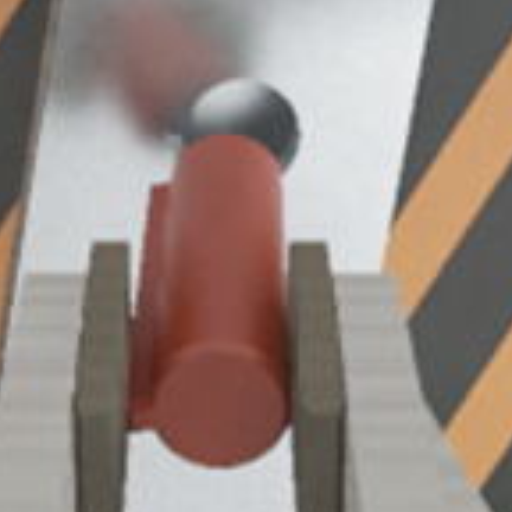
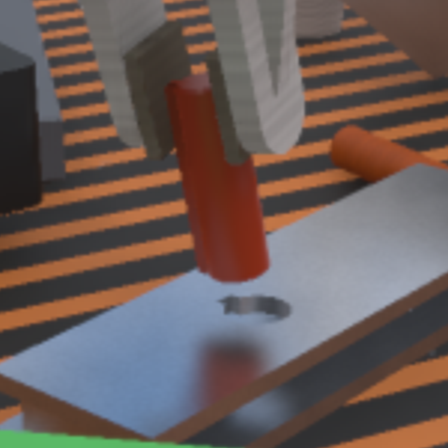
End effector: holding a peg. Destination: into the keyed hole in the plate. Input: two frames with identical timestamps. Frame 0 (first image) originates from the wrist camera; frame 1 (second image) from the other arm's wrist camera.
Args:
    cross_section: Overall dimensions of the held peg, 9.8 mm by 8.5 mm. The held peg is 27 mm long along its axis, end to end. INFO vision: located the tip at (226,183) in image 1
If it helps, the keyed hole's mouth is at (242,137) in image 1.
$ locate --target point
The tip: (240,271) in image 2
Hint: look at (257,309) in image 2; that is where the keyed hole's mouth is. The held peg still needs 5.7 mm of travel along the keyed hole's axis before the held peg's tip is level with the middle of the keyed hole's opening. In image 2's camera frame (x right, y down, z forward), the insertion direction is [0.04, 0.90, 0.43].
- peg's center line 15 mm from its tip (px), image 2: (221,168)
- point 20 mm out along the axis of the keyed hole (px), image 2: (257,172)
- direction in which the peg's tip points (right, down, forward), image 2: [0.20, 0.90, 0.39]
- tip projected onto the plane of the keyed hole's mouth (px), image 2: (240,309)
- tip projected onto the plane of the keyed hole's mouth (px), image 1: (217,152)

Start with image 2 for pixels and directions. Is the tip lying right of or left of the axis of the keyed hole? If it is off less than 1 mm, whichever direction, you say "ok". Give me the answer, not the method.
left

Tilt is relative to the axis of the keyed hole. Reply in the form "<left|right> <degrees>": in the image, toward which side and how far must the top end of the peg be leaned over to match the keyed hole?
right 9

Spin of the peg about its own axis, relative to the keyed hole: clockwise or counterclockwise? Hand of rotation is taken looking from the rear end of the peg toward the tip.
counterclockwise

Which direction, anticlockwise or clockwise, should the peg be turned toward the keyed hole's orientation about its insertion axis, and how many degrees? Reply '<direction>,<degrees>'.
clockwise,19
